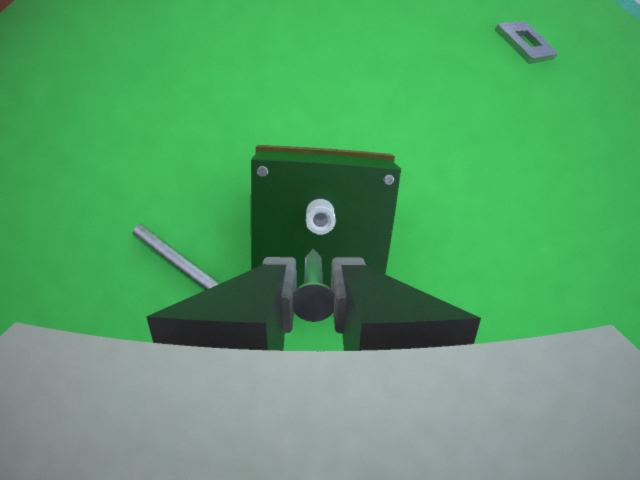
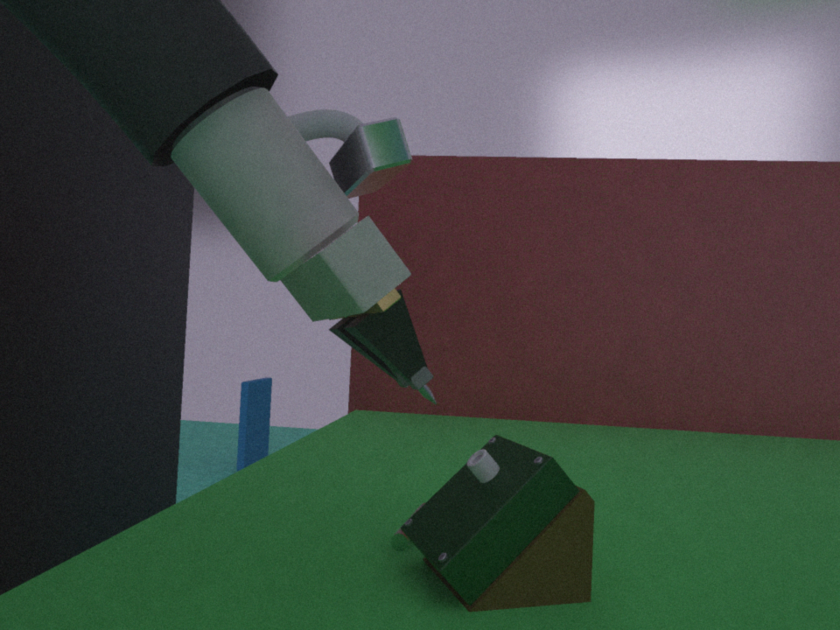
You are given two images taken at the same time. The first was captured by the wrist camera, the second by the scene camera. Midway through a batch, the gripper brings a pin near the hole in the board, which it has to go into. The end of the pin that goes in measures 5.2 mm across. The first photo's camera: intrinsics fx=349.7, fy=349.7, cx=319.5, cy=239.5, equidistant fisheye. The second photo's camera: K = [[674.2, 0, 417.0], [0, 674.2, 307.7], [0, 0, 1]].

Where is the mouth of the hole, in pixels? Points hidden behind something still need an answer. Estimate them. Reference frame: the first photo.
(320, 220)

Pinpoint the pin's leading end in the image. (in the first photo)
(313, 249)

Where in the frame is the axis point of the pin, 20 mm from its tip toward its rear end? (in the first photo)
(313, 279)

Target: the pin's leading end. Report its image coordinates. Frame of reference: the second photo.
(436, 404)

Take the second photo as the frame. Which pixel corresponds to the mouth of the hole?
(476, 457)

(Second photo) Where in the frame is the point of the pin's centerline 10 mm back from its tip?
(424, 390)

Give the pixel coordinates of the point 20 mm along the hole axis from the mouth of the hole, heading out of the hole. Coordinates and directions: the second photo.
(453, 430)

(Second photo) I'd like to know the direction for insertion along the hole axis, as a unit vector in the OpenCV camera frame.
[0.62, 0.77, 0.18]

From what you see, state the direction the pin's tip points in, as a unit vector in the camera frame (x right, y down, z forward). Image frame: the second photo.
[0.62, 0.76, 0.19]

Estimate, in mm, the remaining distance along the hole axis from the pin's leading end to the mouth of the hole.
35.6 mm

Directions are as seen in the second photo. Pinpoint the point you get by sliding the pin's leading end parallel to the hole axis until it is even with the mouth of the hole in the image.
(476, 453)

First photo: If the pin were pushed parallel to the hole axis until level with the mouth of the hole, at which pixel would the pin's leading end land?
(313, 215)

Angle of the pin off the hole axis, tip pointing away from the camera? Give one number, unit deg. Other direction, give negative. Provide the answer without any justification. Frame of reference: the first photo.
-1

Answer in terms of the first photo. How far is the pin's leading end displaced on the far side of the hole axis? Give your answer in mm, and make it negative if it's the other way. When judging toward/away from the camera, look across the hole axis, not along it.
-2.6

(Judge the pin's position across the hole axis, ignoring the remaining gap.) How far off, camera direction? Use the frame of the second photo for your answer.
3.6 mm too far from the camera.

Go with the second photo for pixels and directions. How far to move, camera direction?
3.6 mm toward the camera.
